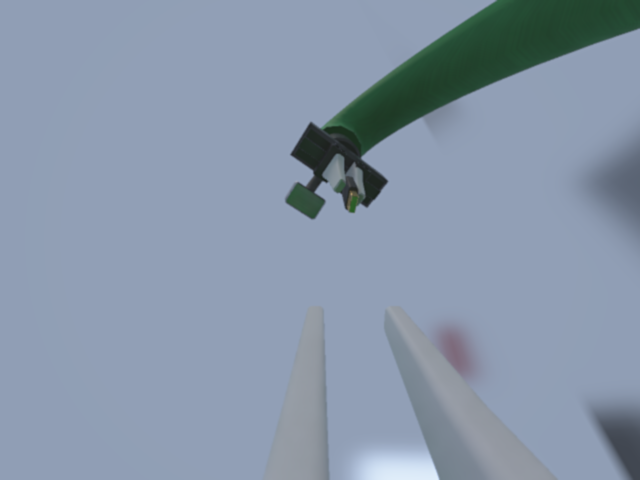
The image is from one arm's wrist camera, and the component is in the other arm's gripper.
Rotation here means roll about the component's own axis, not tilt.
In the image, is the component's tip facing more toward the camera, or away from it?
Toward
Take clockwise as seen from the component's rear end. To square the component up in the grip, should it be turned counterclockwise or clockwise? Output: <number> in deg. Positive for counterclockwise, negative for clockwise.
27
